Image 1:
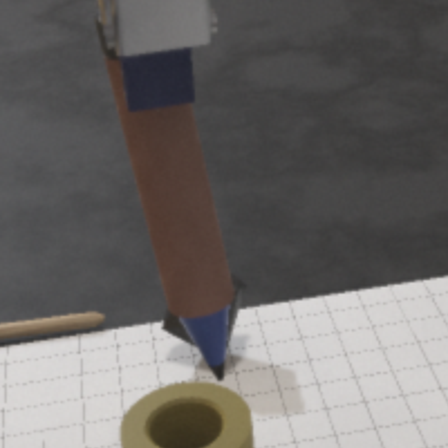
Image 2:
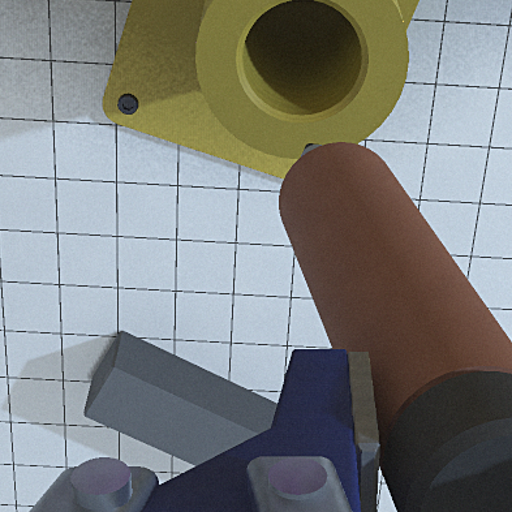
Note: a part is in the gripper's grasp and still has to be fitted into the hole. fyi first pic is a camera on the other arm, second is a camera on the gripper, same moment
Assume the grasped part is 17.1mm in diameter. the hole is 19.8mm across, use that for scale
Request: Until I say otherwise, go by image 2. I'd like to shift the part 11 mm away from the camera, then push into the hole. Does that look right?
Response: No. That move goes the wrong way. Tilt the part's rear end 9° left and 5° away from the camera, pivoting on its leading end. Move the part 11 mm toward the camera. Then push it straight in.
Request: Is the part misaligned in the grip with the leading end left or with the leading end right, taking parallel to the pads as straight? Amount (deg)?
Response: left, 8°
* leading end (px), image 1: [220, 379]
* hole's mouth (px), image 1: [185, 423]
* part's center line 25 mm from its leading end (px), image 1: [200, 296]
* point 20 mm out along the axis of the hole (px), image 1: [177, 364]
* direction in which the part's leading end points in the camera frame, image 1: [0.18, 0.89, 0.42]
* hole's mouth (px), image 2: [302, 60]
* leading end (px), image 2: [310, 148]
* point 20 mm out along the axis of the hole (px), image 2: [304, 104]
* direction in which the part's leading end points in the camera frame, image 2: [-0.14, -0.42, 0.89]
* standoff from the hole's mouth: 11 mm
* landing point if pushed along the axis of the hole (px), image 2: [308, 121]
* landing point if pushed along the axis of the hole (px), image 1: [224, 412]
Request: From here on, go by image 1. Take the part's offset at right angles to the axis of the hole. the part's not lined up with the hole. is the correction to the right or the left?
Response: to the left
